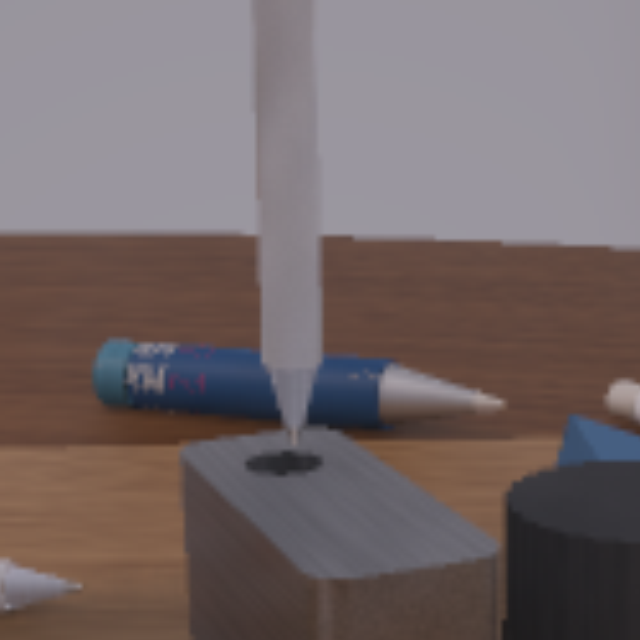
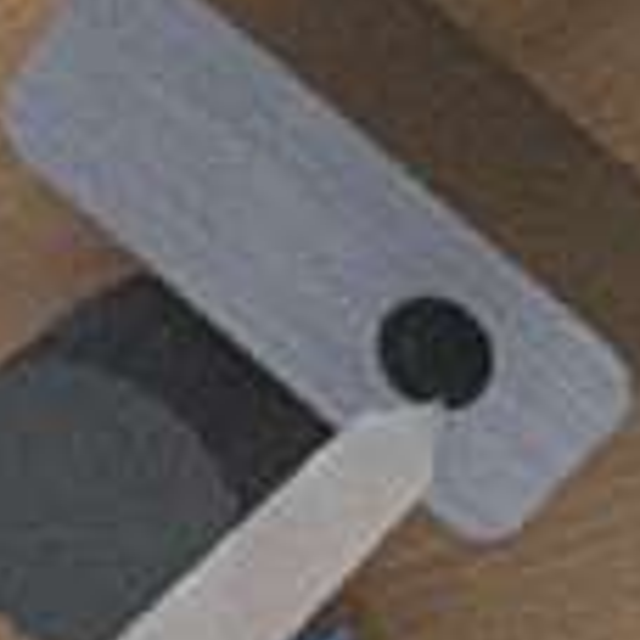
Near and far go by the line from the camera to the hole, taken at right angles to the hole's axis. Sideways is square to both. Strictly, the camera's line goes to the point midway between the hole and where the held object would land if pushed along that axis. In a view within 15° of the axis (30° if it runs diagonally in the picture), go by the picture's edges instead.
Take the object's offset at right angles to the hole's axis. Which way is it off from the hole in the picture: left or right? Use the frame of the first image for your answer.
Right
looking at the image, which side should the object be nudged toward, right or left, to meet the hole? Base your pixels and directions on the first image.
left
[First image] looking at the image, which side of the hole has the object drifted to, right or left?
right
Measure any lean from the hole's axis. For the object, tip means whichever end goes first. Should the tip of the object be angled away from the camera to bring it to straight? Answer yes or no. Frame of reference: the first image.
no
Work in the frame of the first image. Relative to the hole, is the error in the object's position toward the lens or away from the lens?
Away from the lens
